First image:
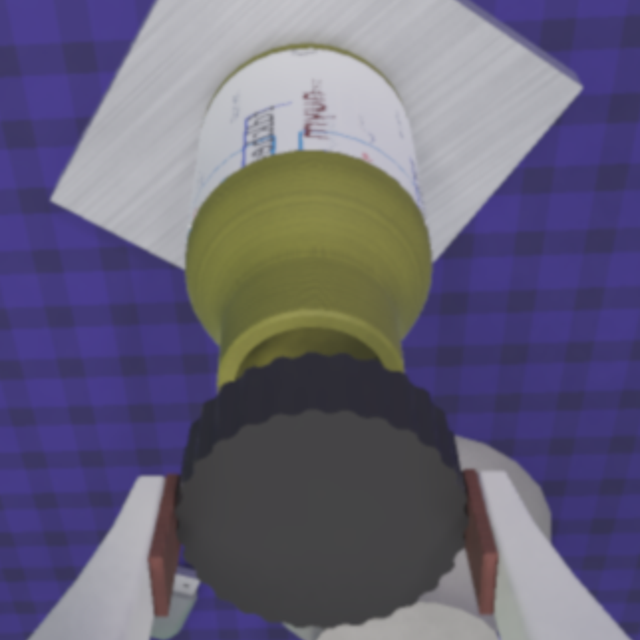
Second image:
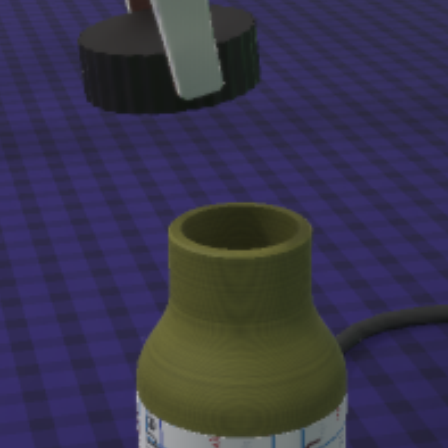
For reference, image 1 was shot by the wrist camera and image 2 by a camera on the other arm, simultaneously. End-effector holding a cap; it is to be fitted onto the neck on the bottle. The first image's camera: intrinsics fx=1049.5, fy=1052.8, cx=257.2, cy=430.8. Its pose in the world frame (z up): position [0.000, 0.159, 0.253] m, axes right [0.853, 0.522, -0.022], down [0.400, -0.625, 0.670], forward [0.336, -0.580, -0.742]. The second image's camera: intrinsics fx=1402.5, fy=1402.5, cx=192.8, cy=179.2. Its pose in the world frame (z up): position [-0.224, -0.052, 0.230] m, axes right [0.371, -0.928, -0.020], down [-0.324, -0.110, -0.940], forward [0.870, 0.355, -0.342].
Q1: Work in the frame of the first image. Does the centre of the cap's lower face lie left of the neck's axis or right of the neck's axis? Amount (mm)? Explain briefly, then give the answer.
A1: Leading end at (319, 467), neck at (311, 389)
Gap along the axis ≈ 36.6 mm
Pushed straight on, it lands at (315, 321)
Its miss has a component of 5.9 px right
Scale that way ≈ 5.56 px/mm
Offset = 5.9 / 5.56 = 1.1 mm
Final answer: 1.1 mm right

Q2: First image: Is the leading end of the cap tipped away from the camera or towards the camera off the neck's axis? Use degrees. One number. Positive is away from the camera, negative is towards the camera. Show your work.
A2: If it were straight, the cap would be seen about 44° from end-on
It's seen about 39° from end-on
Its tail end leans 44 - 39 = 5° towards the camera, so its leading end points away from the camera
Final answer: 5

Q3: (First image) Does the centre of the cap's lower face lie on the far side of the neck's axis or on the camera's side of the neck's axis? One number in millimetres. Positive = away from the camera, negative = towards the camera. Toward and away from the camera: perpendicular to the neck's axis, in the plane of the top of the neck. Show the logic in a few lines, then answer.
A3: The first image: leading end at (319, 467), neck at (311, 389)
The second image: leading end at (172, 85), neck at (239, 227)
Let g be the gap along the axis, d the offset away from the first image's camera, and s the offset to the right in the first image
s ≈ 1.1 mm
In the first image it looks 11.6 mm out along the axis: 0.64 g + 0.77 d = 11.6
In the second image it looks 32.9 mm out along the axis: 0.93 g + 0.09 d + 0.36 s = 32.9
Solving: g = 36.4 mm, d = -15.2 mm
Final answer: -15.2
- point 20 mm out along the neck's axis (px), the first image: (312, 464)
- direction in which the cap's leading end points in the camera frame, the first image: [0.03, -0.60, 0.80]
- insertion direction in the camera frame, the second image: [0.02, 0.94, 0.34]
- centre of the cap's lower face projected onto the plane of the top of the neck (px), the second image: (176, 231)

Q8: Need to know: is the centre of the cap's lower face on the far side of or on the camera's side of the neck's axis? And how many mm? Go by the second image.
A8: 2.5 mm to the camera's side
